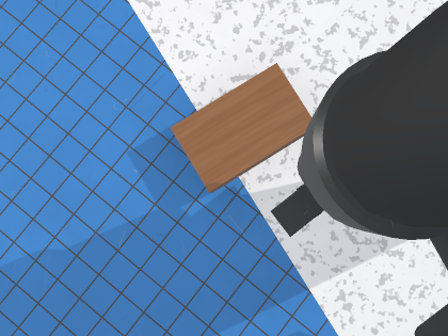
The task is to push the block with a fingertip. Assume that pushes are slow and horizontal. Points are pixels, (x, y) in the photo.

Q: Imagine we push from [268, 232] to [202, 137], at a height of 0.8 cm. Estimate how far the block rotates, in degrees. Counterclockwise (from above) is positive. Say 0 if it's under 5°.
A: -39

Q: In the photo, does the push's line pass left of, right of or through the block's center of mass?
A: Left of it

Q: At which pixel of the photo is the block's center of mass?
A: [243, 129]
